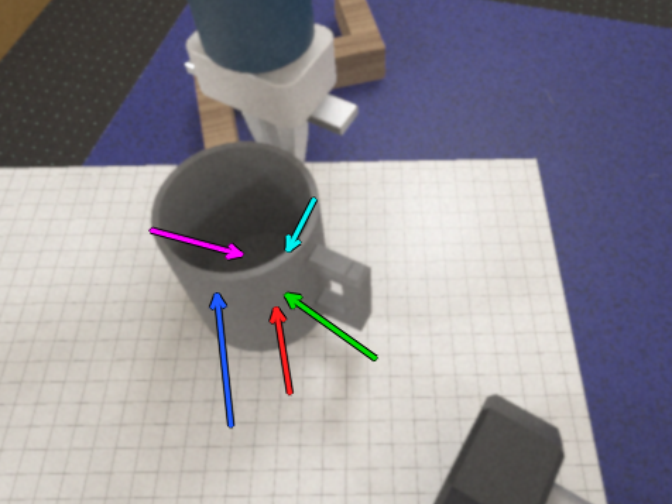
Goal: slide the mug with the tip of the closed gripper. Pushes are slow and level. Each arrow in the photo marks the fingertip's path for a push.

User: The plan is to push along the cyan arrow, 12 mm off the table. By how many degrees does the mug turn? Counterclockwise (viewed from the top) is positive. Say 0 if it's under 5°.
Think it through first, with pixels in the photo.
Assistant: The push goes from (314, 199) to (288, 249).
In the photo, it goes mostly down.
The center of mass is at (264, 262). Projected to the push's height, it's at (271, 283).
The push's line passes through the center of mass.
Pushing down, through the center of mass, slides it with almost no turn.
Answer: 0
